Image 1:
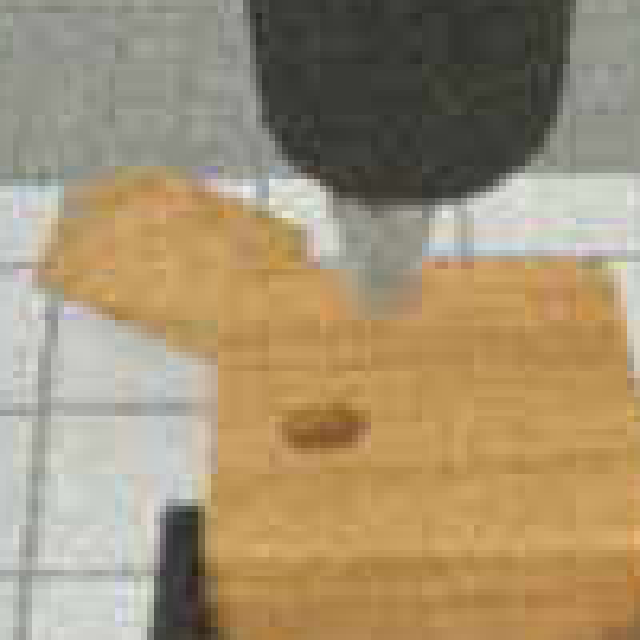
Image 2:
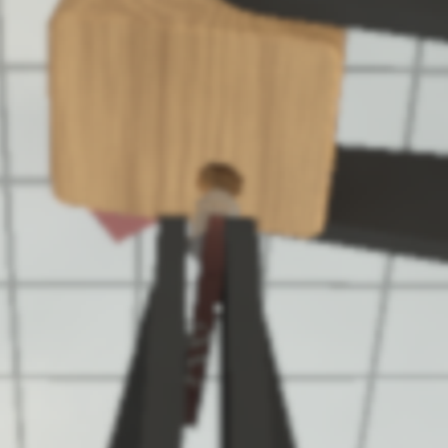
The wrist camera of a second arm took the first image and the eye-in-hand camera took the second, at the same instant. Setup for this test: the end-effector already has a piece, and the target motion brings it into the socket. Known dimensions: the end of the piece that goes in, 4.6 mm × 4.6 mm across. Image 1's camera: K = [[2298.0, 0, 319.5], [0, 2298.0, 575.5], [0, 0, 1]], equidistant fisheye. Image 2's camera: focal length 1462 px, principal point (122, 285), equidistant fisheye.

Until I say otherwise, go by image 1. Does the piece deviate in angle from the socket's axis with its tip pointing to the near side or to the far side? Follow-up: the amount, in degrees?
4 deg to the far side
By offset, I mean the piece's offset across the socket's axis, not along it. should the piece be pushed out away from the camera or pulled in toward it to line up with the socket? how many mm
pushed out away from the camera, 1.0 mm
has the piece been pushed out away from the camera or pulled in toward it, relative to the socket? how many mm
pulled in toward the camera, 1.0 mm
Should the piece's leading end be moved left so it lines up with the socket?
Yes
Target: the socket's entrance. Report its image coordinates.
(322, 426)
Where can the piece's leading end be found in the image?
(385, 308)
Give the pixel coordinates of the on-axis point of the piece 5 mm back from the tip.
(384, 232)
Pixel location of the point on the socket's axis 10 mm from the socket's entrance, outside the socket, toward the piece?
(315, 275)
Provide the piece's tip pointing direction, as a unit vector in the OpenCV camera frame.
[0.03, 0.74, 0.67]
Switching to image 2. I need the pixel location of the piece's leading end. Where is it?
(218, 201)
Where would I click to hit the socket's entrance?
(219, 182)
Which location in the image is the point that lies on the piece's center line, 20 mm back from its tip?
(201, 330)
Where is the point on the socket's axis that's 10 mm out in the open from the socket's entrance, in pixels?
(204, 238)
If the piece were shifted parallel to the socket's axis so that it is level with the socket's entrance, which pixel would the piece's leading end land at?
(230, 154)
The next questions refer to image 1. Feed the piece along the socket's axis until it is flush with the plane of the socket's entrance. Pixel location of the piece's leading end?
(388, 433)
